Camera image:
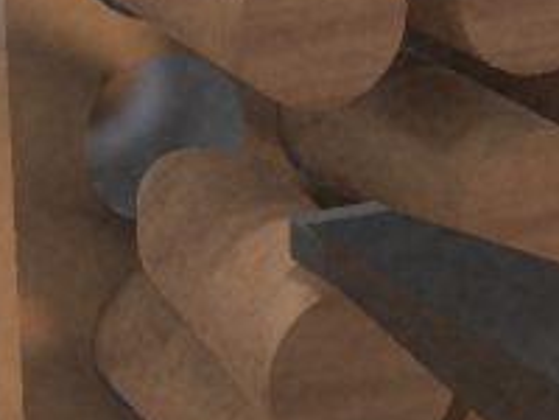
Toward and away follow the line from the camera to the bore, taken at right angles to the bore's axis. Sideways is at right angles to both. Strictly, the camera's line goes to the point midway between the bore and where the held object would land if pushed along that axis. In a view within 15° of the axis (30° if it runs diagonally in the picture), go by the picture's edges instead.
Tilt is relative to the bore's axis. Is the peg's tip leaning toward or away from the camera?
It's leaning away from the camera.
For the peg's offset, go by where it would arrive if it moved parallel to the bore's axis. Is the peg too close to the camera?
No.
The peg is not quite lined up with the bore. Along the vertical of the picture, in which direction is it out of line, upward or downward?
Downward
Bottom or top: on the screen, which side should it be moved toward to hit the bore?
top
